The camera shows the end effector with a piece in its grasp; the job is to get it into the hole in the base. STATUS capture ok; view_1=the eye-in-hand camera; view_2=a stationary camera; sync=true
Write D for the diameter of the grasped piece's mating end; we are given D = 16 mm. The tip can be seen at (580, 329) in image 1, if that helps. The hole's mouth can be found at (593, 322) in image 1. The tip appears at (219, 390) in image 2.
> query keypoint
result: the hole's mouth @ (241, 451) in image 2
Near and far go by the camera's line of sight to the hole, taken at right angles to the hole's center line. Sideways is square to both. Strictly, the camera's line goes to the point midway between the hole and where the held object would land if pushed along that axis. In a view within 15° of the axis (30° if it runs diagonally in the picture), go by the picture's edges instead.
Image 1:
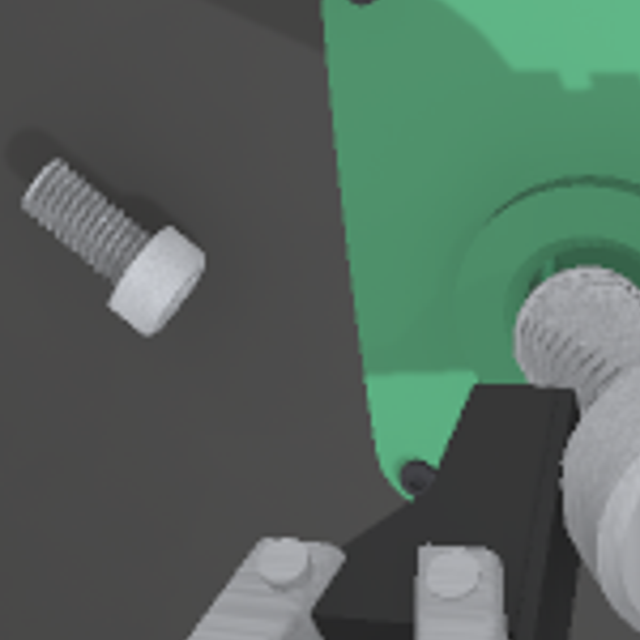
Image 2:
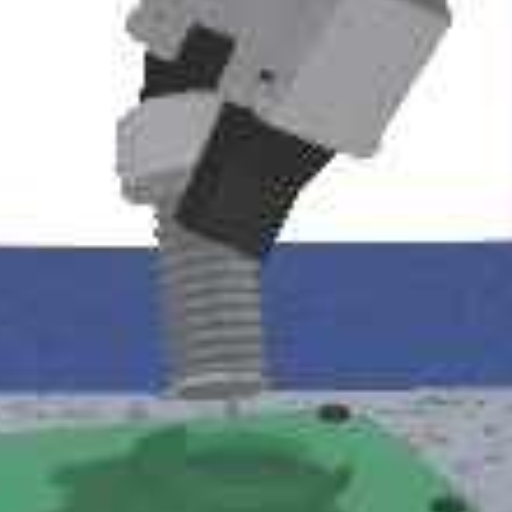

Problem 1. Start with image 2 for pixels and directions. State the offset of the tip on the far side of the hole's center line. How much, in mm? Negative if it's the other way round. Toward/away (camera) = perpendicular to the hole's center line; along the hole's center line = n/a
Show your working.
Image 2: tip at (219, 390), hole at (241, 451)
Image 1: tip at (580, 329), hole at (593, 322)
Let g be the gap along the axis, d the offset away from image 2's camera, and s the offset to the right in image 2
s ≈ -3.5 mm
In image 2 it looks 9.2 mm out along the axis: 0.96 g + 0.3 d = 9.2
In image 1 it looks -1.0 mm across the axis (right is positive): 0.99 d + 0.13 s = -1.0
Solving: g = 9.8 mm, d = -0.6 mm
Answer: -0.6
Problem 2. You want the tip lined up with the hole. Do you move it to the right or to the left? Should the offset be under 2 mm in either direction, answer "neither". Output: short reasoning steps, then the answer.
Tip at (219, 390), hole at (241, 451)
Gap along the axis ≈ 9.8 mm
Pushed straight in, it lands at (218, 452)
Its miss has a component of 22.7 px to the left
Scale that way ≈ 6.56 px/mm
Offset = 22.7 / 6.56 = 3.5 mm
Answer: right
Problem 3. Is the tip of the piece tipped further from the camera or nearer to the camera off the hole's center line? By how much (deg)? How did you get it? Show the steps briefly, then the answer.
If it were straight, the piece would be seen about 74° from end-on
It's seen about 101° from end-on
Its back end leans 101 - 74 = 27° further from the camera, so its tip points nearer to the camera
Answer: nearer, 27 degrees
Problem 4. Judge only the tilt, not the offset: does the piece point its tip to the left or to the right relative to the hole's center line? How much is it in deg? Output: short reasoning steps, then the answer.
Tip at (219, 390)
30 mm back along its center line: (201, 200)
If it were straight, that would be at (220, 197)
The difference has a component of 20.2 px to the left
At about 6.61 px/mm, that's 20.2 / 6.61 = 3.1 mm
Its back end leans asin(3.1 / 30) = 6° that way, so its tip points to the right
Answer: right, 6 degrees
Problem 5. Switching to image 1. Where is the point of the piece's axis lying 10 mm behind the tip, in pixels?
(609, 368)
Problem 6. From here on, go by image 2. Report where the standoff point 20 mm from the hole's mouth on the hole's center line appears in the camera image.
(242, 325)
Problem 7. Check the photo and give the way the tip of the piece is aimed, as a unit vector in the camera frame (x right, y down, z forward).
[0.09, 0.97, -0.22]
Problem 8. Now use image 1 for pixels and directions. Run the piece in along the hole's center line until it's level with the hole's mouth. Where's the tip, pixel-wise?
(595, 294)
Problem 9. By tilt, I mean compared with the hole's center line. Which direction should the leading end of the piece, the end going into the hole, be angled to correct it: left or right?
right
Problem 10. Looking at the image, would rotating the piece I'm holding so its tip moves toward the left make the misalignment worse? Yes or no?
Yes
